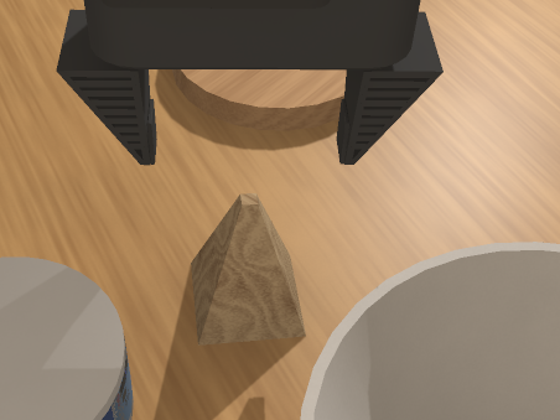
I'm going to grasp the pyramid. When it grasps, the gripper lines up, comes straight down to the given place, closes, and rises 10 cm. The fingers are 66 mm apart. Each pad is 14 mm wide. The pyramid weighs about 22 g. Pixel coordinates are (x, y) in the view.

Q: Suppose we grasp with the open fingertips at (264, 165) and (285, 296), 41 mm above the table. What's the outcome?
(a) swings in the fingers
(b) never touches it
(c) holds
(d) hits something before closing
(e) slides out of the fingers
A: c
